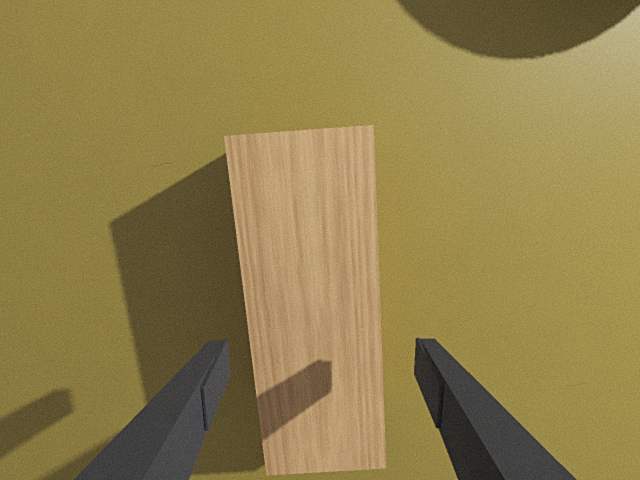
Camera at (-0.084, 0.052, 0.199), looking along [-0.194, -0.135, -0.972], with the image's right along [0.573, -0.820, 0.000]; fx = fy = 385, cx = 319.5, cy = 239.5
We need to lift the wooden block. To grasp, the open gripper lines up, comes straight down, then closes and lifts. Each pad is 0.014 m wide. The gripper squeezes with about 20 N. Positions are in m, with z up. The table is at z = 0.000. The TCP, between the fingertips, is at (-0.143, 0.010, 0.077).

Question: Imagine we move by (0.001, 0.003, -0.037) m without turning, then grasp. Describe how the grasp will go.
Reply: It's held firmly, and lifts cleanly.

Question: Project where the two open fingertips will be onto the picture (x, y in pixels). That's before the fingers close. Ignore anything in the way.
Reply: (243, 306) and (389, 305)

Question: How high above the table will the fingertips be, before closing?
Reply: 0.040 m

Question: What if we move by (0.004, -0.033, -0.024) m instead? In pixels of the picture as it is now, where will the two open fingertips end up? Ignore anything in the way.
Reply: (314, 360) and (468, 358)

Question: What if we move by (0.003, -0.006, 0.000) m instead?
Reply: (248, 359) and (433, 357)

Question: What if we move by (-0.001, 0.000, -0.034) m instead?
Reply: (246, 317) and (395, 316)

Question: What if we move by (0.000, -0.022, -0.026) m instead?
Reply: (287, 351) and (441, 350)

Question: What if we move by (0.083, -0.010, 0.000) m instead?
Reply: (396, 177) and (604, 175)

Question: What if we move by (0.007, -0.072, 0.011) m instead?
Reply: (411, 466) and (600, 465)
